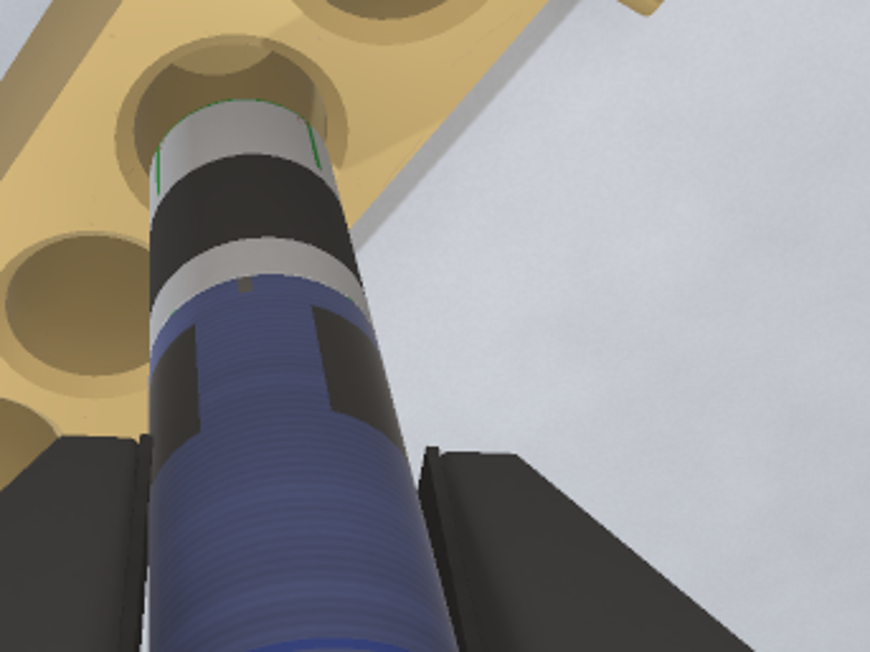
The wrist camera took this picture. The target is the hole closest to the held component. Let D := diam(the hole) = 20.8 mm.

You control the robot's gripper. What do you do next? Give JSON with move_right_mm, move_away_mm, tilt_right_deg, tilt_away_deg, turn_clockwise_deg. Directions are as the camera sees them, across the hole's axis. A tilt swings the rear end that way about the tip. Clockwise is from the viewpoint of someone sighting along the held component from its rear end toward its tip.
{"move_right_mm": -0.4, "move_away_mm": -0.5, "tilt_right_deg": 0, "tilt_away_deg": 0, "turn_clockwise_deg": 0}
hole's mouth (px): (232, 141)
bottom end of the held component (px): (240, 176)
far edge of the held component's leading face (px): (249, 250)
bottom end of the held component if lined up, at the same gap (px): (235, 173)
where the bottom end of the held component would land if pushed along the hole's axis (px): (236, 145)
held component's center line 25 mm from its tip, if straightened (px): (260, 335)
